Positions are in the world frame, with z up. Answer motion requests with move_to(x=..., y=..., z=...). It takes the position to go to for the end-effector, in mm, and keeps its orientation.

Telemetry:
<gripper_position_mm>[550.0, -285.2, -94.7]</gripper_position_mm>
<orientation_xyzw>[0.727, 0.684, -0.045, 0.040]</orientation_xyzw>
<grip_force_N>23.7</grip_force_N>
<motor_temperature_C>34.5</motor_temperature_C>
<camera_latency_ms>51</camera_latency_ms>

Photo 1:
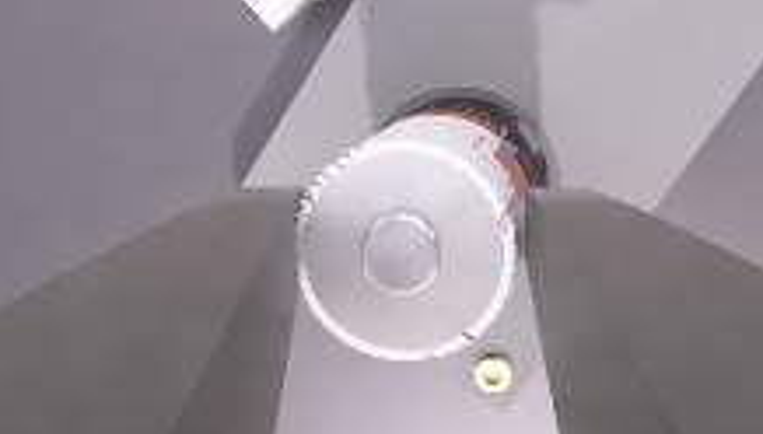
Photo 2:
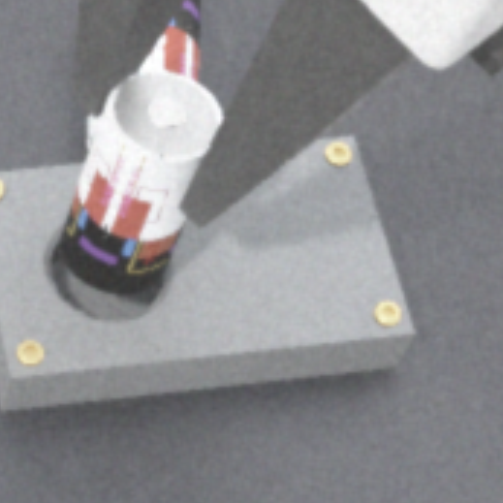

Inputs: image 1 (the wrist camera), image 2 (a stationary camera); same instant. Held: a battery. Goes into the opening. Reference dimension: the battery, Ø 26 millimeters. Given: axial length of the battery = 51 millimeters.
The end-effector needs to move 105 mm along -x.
move_to(x=445.0, y=-285.2, z=-94.7)
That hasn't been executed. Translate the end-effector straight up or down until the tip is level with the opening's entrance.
move_to(x=550.0, y=-285.2, z=-99.3)
